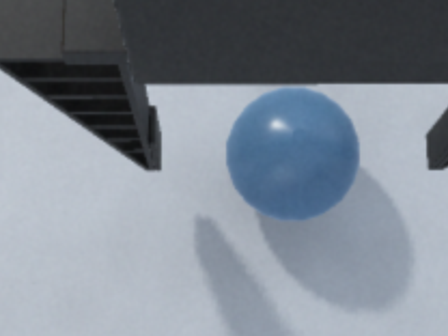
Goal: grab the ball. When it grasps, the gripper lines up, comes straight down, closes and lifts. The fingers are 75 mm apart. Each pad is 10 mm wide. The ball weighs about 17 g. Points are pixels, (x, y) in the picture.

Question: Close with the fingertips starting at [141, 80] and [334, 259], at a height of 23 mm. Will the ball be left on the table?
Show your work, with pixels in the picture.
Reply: Way in: clear.
The fingers overlap it by 12 mm from their tips.
They meet a corner or a slope.
That's too steep for friction to hold.
Answer: Yes
